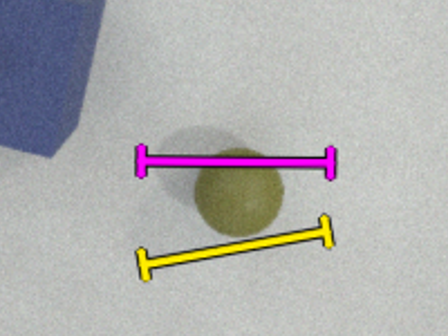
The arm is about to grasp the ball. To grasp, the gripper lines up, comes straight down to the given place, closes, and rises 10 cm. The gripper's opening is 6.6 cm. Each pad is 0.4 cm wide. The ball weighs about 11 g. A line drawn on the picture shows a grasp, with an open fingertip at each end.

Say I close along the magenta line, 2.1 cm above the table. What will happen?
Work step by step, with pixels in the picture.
Open fingertips: (141, 161) and (330, 163)
Way in: clear.
The fingers overlap it by 0.8 cm from their tips.
They meet a corner or a slope.
That's too steep for friction to hold.
Answer: It slips out as the fingers close.
